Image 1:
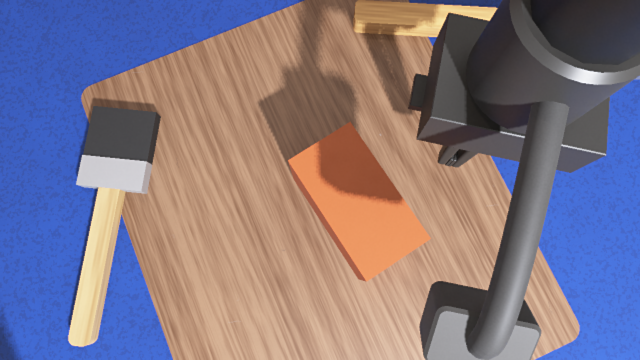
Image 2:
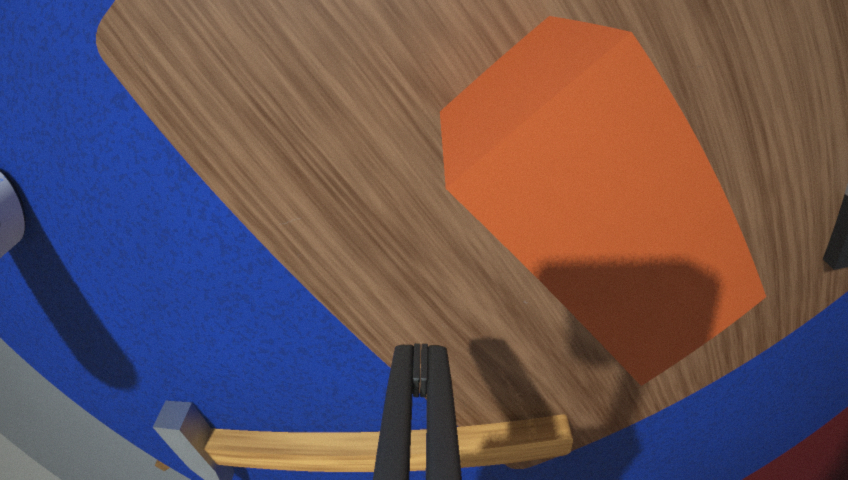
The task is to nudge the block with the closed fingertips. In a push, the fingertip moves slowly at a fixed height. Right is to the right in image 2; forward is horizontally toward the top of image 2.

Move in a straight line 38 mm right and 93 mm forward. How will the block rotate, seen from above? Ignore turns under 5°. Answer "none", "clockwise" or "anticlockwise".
clockwise

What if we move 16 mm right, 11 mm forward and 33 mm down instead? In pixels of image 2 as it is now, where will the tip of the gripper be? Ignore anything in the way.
[465, 268]

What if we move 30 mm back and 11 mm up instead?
[420, 432]
